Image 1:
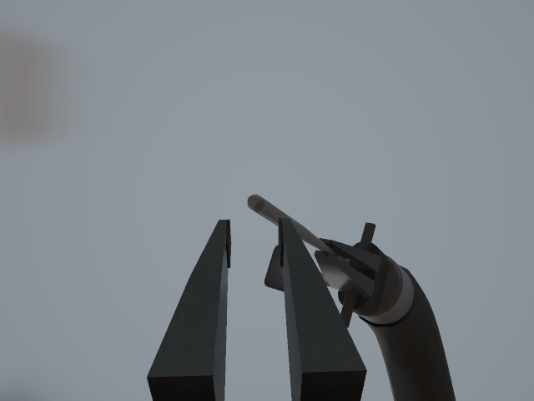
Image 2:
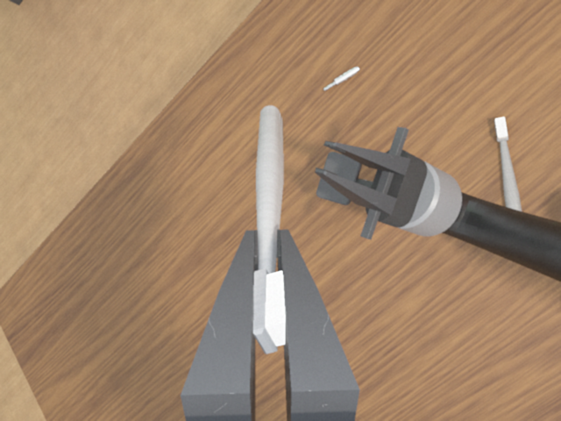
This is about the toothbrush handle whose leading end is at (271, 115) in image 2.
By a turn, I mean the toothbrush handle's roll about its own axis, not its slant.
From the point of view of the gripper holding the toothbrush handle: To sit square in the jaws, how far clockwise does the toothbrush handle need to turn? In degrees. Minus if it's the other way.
+20

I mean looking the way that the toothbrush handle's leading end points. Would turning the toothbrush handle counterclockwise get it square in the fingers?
no

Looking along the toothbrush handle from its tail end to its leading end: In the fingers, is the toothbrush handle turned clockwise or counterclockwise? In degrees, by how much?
20° counterclockwise

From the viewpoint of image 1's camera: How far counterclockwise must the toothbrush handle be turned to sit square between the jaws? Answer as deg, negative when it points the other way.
+20
